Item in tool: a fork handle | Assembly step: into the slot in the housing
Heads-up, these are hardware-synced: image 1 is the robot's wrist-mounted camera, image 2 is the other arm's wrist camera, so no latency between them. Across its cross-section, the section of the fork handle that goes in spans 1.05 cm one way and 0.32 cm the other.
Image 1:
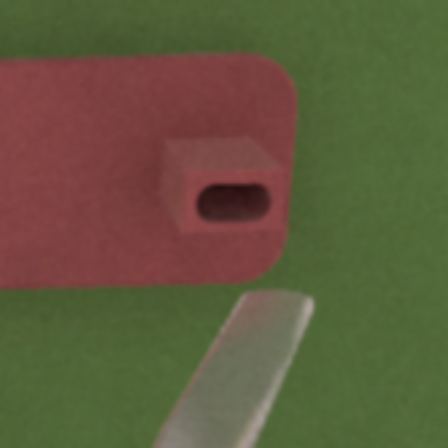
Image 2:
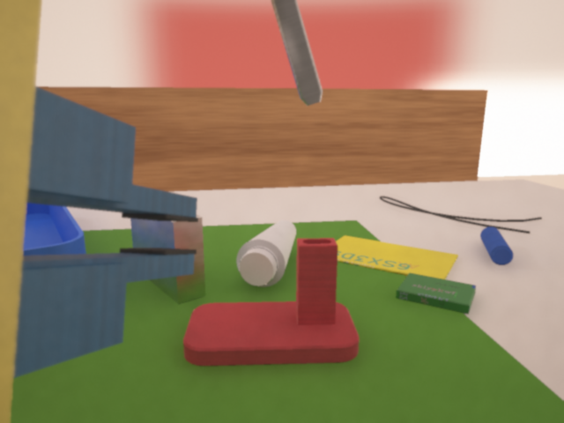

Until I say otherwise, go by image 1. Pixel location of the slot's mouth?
(233, 202)
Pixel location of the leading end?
(280, 297)
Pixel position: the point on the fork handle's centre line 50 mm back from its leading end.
(220, 412)
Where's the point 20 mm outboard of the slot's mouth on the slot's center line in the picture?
(250, 224)
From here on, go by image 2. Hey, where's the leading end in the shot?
(313, 103)
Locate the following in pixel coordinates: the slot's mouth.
(317, 241)
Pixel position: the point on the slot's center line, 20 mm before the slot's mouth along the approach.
(317, 201)
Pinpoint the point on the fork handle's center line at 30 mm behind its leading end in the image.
(293, 35)
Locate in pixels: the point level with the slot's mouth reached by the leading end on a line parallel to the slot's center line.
(311, 242)
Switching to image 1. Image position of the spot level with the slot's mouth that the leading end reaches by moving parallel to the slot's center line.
(216, 209)
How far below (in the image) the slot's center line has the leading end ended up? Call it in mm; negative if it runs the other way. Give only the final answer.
1.2
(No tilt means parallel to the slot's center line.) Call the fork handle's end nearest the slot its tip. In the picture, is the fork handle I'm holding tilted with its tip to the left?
No
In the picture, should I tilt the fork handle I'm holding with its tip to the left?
Yes
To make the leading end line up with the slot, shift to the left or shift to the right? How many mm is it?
right, 3.0 mm
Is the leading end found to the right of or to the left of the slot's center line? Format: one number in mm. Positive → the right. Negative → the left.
-3.0
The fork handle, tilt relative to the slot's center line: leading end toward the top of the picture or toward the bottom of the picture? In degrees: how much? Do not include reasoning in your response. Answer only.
up, 1°
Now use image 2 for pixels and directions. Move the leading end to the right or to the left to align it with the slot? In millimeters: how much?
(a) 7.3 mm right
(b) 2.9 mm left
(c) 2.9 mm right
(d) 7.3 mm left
c
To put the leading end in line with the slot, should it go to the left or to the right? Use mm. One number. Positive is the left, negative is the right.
-2.9
